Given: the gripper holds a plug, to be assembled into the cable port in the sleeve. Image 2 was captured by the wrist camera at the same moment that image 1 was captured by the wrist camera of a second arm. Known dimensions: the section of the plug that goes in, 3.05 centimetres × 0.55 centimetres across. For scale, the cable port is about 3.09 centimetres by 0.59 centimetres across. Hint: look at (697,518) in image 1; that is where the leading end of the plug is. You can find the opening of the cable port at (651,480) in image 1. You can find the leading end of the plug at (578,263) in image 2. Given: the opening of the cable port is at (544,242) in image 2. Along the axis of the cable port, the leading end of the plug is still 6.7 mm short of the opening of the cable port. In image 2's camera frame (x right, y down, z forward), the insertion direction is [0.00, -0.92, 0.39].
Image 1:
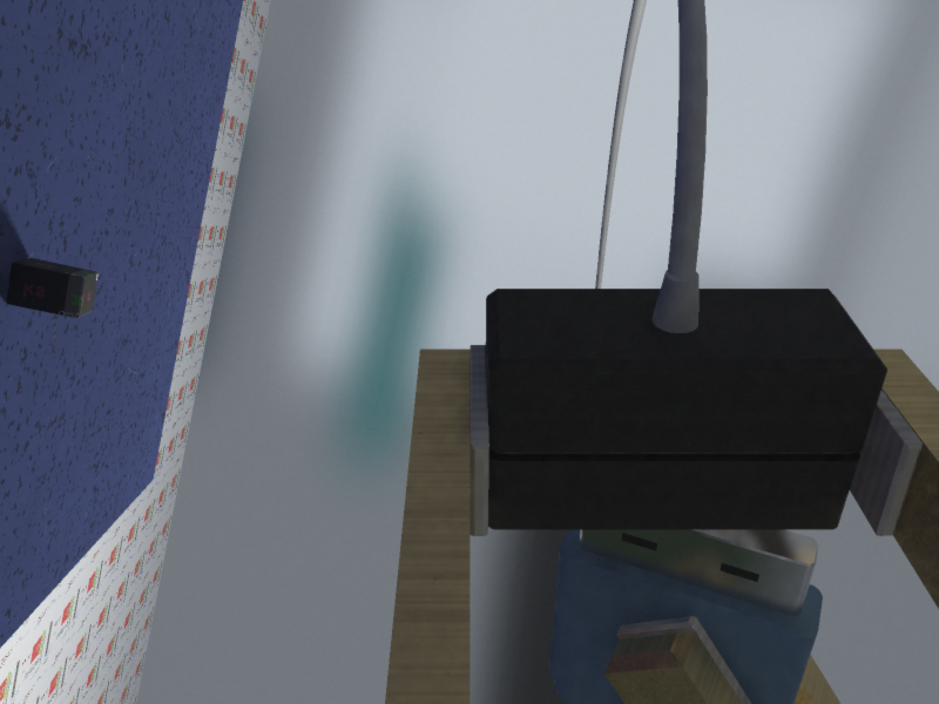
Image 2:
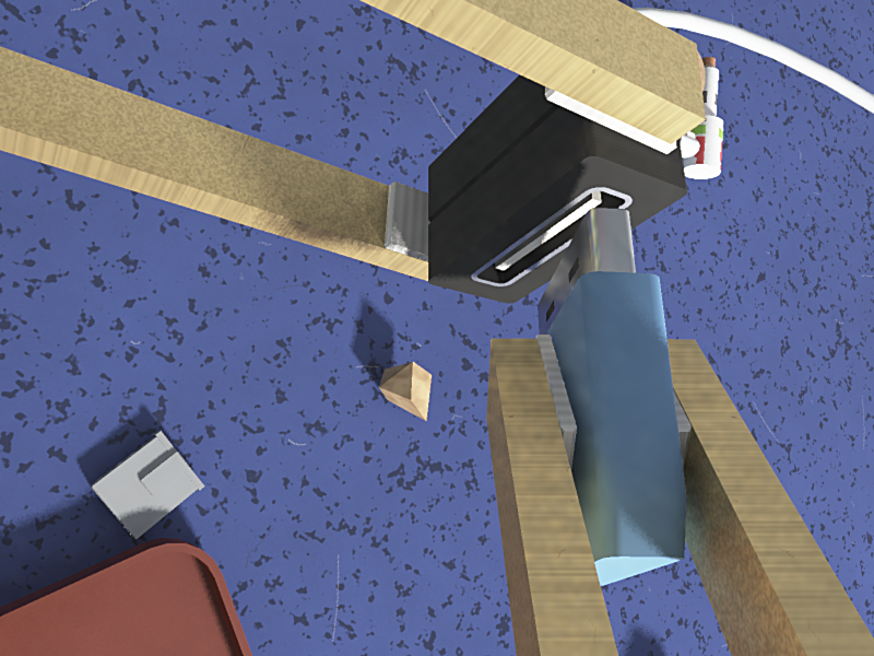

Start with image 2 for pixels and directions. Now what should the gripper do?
Twist the plug 24 degrees clockwise, as seen from its rear end. Shift the plug 4.6 mm to the left and 5.3 mm further from the camera. Then guide it straight in.
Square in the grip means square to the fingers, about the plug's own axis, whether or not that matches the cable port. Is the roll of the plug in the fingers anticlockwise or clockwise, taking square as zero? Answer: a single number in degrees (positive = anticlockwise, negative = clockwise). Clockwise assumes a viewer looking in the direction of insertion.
-4
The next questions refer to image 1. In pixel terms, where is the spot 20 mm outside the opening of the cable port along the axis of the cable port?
(634,587)
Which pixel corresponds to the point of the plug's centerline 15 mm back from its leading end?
(682,594)
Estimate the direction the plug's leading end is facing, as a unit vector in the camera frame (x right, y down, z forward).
[0.00, -0.84, -0.55]
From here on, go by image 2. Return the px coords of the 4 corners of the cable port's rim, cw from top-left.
(473,277), (596,188), (629,200), (503,284)
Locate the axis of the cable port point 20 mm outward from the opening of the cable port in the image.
(552,365)
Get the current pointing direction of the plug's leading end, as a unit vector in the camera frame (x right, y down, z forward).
[0.00, -0.92, 0.39]
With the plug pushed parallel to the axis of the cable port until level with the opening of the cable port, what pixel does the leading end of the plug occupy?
(574,222)
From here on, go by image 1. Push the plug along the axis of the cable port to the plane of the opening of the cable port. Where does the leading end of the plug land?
(705,479)
